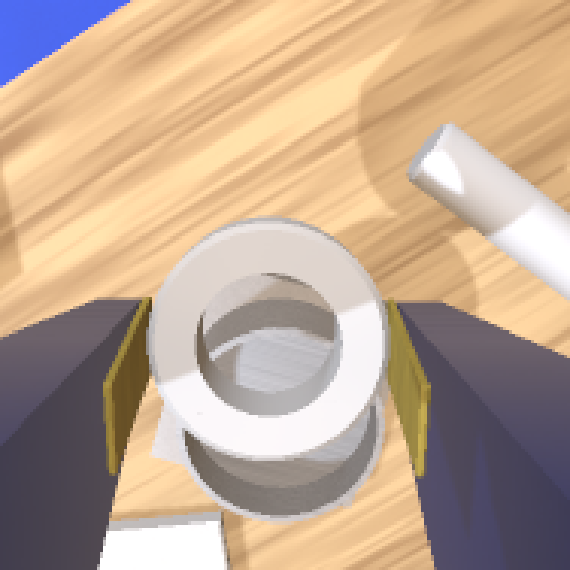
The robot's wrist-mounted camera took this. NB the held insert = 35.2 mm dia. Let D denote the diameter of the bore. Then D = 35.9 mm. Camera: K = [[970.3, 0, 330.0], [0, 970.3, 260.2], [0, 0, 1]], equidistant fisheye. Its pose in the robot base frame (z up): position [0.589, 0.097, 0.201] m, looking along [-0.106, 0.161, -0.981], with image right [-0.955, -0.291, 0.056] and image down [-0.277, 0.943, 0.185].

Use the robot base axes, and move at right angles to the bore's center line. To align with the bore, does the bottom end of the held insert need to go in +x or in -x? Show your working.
Move right ≈ 1.9 mm, along [-0.96, -0.28, 0.00]
Move away from the camera ≈ 24.3 mm, along [-0.28, 0.96, 0.00]
x: 1.9 × -0.96 + 24.3 × -0.28 = -8.6 mm
So: -x
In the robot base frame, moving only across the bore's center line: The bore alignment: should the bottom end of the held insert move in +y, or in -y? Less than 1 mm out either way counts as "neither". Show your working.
Move right ≈ 1.9 mm, along [-0.96, -0.28, 0.00]
Move away from the camera ≈ 24.3 mm, along [-0.28, 0.96, 0.00]
y: 1.9 × -0.28 + 24.3 × 0.96 = 22.8 mm
So: +y
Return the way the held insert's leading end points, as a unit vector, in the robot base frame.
[-0.02, 0.08, -1.00]
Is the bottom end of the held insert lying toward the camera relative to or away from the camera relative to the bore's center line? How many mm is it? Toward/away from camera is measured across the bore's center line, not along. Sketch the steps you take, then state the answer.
Leading end at x=269, y=327, bore at x=280, y=429
Gap along the axis ≈ 19.0 mm
Pushed straight in, it lands at x=269, y=300
Its miss has a component of 128.7 px toward the camera
Scale that way ≈ 5.3 px/mm
Offset = 128.7 / 5.3 = 24.3 mm
So: Toward, 24.3 mm
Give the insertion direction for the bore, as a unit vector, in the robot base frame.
[0.00, 0.00, -1.00]
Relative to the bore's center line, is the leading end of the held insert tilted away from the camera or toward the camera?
Away
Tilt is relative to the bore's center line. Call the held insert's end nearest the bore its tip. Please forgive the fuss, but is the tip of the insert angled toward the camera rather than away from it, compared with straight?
No
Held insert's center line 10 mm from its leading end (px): x=268, y=339
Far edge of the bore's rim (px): x=280, y=516
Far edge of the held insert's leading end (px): x=269, y=434
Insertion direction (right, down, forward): [-0.06, -0.18, 0.98]
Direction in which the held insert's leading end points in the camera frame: [-0.06, -0.10, 0.99]
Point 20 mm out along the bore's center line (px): x=281, y=471
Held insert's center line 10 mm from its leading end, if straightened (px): x=268, y=344
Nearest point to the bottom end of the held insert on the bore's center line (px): x=281, y=469
